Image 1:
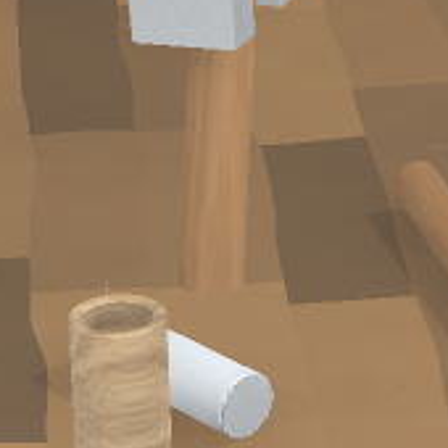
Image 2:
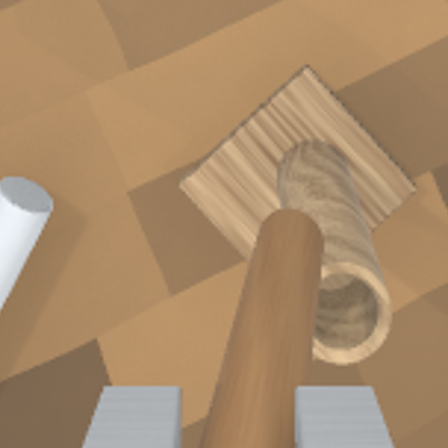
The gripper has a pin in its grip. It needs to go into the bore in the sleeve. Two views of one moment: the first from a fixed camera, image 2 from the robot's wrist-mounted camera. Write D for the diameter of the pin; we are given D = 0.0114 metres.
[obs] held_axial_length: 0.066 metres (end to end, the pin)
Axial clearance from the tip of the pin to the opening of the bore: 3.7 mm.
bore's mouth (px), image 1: [117, 314]
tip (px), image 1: [211, 285]
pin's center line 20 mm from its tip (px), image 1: [215, 177]
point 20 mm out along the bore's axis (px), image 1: [112, 212]
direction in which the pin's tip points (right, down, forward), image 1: [0.01, 0.93, 0.38]
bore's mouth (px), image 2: [342, 314]
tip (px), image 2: [290, 242]
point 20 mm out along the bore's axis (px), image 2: [359, 394]
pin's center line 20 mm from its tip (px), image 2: [277, 310]
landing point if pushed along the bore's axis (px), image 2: [289, 231]
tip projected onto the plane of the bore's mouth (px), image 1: [211, 303]
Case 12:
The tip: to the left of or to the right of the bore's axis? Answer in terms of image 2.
left
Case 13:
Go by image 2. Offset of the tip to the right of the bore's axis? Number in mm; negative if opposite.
-6.7
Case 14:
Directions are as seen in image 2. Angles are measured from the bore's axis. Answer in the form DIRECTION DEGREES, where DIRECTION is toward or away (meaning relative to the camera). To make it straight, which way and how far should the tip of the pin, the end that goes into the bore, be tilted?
toward 2
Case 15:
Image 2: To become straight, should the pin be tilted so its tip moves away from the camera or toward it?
It should be tilted so its tip moves toward the camera.
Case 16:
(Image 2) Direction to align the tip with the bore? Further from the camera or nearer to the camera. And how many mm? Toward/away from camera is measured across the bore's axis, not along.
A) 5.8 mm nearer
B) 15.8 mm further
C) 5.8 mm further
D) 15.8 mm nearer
B
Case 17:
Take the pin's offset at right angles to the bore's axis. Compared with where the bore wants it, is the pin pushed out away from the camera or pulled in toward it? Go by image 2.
Pulled in
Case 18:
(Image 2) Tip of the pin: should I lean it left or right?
Left.
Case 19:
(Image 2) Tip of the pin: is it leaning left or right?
Right.
